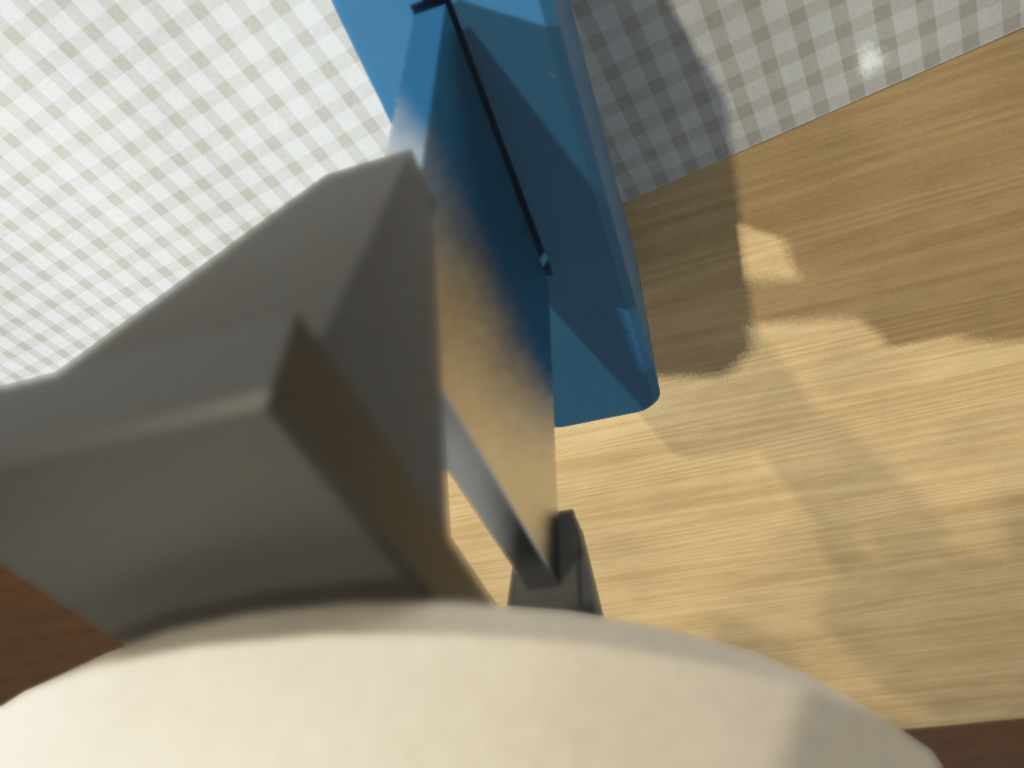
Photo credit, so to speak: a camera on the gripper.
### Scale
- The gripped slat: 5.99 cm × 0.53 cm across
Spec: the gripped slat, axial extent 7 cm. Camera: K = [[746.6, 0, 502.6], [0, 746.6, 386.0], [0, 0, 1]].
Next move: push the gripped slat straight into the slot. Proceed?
Yes. It's lined up and straight, so slide it straight in.
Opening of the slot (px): (492, 160)
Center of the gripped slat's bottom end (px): (491, 168)
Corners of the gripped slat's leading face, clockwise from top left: (414, 14), (445, 3), (548, 281), (524, 286)
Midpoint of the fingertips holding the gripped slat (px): (484, 392)
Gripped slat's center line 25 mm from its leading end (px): (488, 255)
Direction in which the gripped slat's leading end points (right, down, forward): [0.01, -0.76, 0.65]
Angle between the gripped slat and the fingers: 3.6 deg
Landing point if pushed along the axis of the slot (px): (491, 159)
